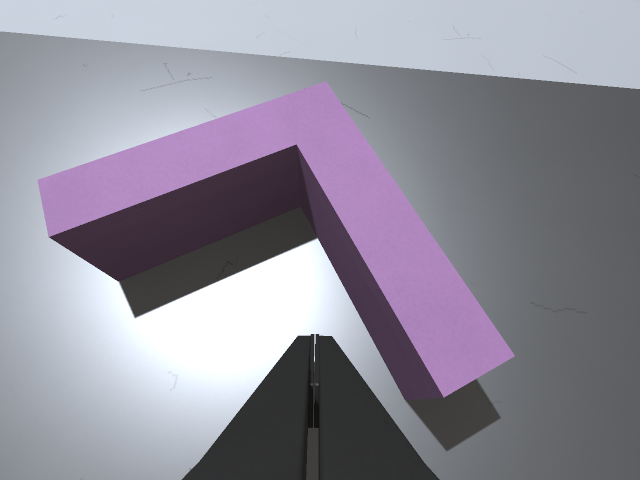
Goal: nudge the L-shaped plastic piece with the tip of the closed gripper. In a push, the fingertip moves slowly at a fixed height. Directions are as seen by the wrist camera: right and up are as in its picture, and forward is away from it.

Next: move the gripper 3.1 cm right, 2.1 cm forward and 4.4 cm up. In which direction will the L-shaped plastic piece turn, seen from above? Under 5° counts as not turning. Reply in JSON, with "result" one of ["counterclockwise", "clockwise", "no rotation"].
{"result": "counterclockwise"}

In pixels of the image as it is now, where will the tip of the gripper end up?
[411, 192]
